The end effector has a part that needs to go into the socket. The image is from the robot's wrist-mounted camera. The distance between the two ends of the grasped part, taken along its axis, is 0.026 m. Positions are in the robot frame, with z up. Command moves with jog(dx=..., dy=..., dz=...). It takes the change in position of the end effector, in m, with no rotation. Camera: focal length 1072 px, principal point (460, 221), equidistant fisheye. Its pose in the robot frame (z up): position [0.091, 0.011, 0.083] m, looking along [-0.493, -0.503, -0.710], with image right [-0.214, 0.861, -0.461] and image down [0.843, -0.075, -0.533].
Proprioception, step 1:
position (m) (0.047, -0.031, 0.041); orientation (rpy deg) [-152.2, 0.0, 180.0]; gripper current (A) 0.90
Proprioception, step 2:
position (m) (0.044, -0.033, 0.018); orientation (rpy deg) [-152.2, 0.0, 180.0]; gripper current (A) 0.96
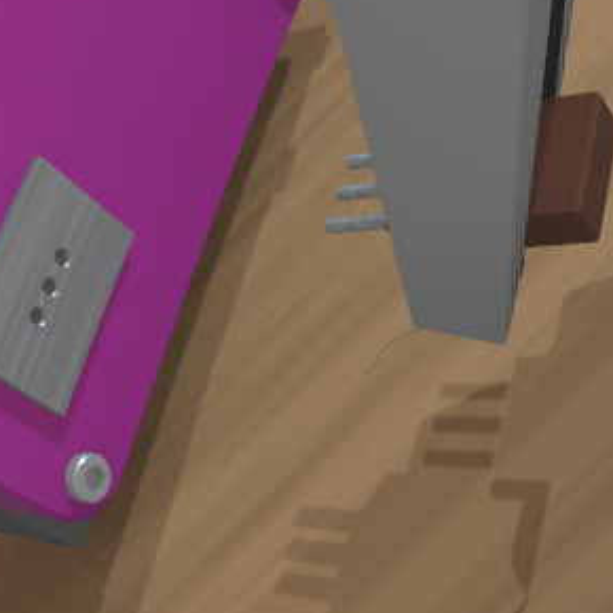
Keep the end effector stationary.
jog(dx=0.000, dy=0.000, dz=0.000)
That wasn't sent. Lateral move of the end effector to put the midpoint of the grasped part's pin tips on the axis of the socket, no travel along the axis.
jog(dx=0.011, dy=0.000, dz=0.004)
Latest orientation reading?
[-152.2, 0.0, 180.0]
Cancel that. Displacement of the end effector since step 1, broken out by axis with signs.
(-0.003, -0.002, -0.023)
